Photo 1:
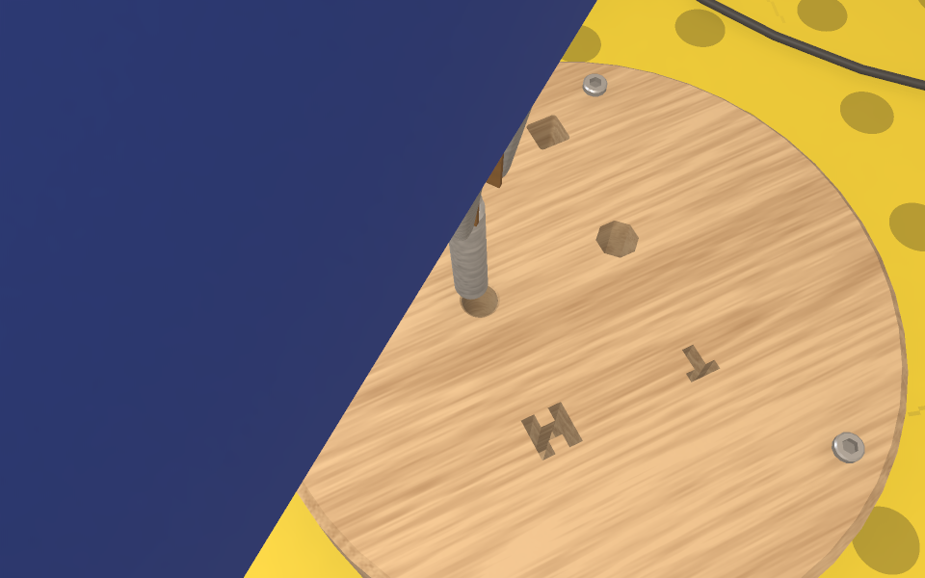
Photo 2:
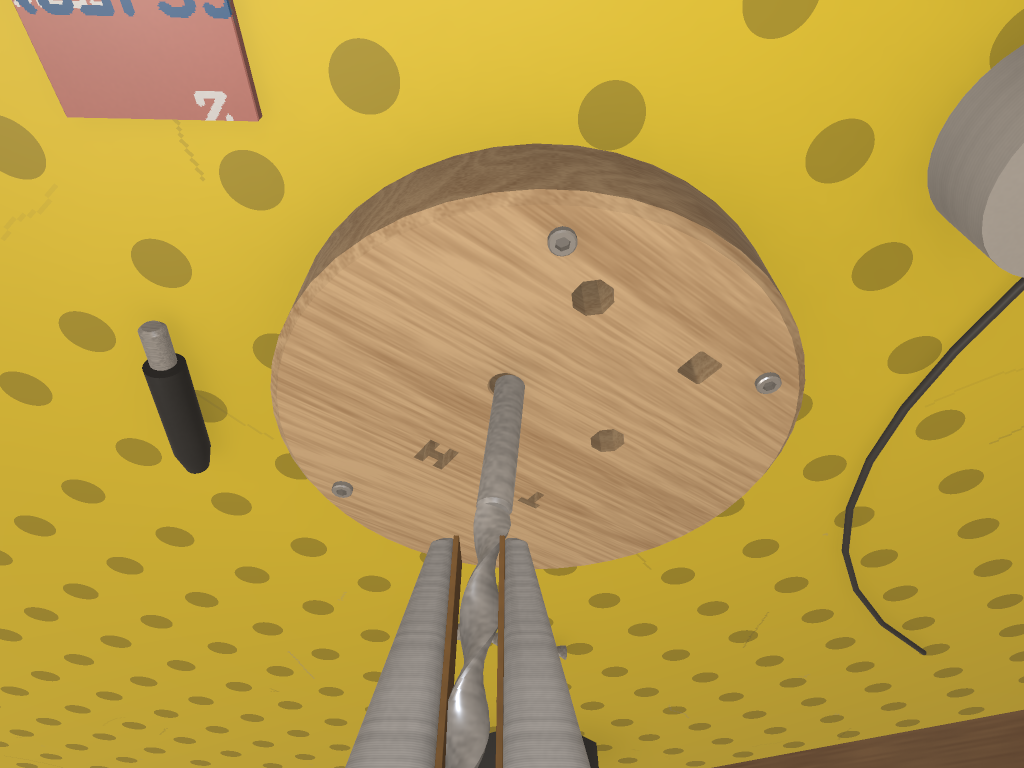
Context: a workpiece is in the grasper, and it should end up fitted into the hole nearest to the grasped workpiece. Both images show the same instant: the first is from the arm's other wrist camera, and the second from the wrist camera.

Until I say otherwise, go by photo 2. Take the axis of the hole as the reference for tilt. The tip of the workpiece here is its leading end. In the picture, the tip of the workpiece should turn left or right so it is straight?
left
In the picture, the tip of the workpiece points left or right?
right
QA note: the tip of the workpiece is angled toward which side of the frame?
Right
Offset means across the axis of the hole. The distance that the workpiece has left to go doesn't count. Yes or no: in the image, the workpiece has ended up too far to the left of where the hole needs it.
No
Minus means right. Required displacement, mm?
1 mm
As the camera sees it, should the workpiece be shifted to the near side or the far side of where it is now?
the far side
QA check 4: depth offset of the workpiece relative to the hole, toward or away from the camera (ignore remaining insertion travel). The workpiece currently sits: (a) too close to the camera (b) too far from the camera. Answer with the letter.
a
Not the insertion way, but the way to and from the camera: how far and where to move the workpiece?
2 mm farther from the camera
